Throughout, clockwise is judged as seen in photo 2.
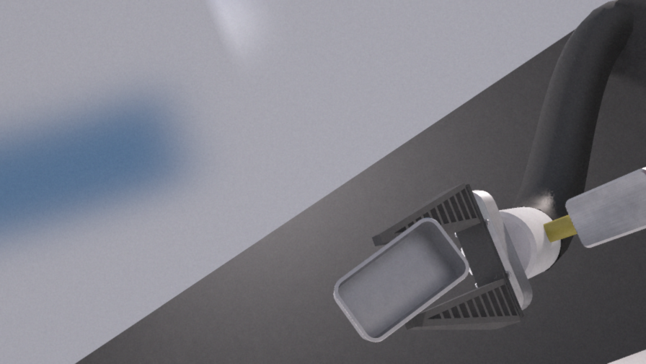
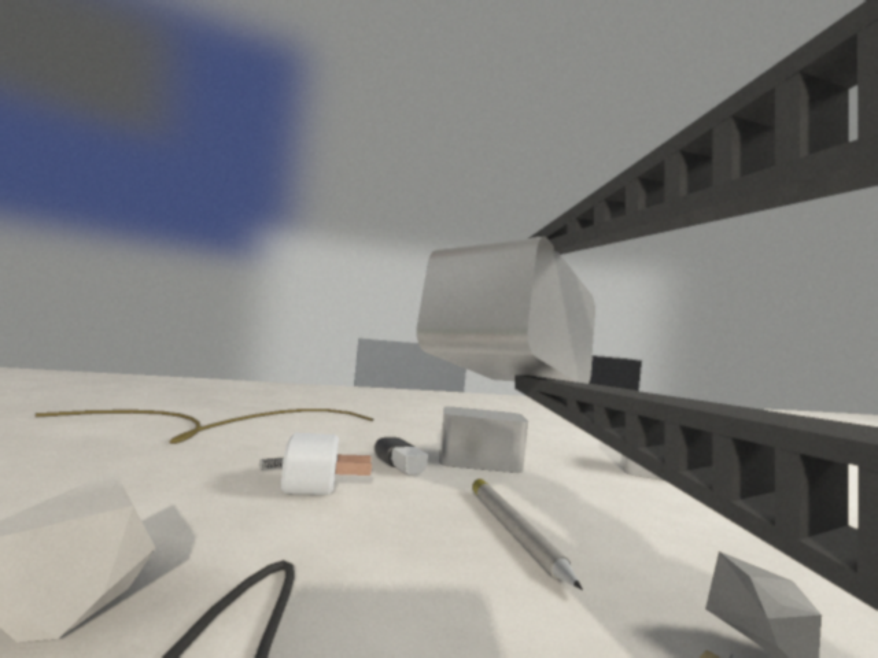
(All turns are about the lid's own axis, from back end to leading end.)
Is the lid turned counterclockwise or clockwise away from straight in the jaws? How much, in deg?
16.0° clockwise
